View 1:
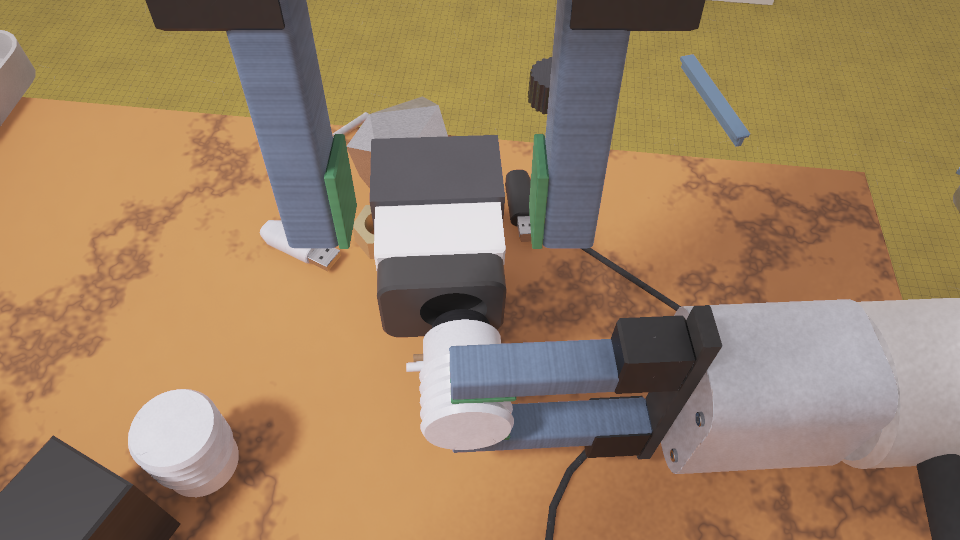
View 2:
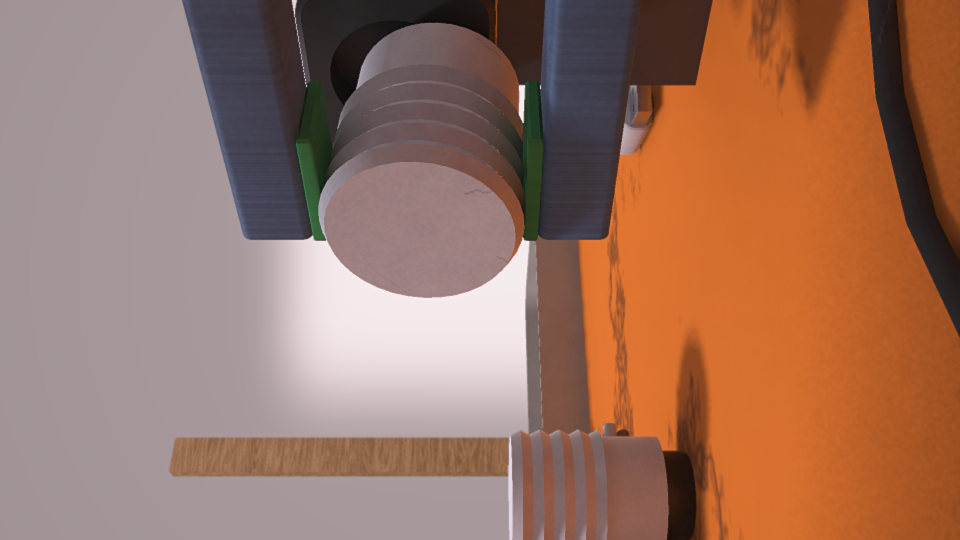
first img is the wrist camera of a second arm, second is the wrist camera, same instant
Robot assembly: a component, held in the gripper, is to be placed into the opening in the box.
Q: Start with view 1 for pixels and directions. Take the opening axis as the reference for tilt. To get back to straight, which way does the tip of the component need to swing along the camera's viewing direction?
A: Toward the camera
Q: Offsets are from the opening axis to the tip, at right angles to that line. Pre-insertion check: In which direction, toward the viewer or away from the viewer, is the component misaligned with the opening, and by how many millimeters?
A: Away from the viewer, 9.1 mm
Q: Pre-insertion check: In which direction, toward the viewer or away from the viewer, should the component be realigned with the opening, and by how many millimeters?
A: Toward the viewer, 9.1 mm
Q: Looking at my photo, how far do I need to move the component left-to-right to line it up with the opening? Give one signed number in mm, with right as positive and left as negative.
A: -2.5 mm
